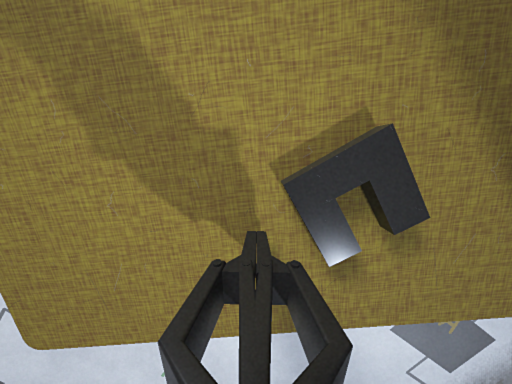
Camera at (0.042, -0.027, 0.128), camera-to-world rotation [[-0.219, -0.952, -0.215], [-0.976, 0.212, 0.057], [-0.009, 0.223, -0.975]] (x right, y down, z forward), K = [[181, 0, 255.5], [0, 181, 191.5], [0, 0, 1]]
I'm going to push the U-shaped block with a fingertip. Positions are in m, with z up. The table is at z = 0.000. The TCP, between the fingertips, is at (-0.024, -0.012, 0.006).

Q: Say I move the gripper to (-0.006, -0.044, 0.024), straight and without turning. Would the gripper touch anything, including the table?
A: No.

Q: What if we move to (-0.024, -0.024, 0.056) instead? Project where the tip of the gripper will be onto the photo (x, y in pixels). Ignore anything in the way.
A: (282, 292)

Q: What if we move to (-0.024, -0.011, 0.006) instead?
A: (255, 245)

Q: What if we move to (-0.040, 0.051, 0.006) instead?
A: (182, 278)
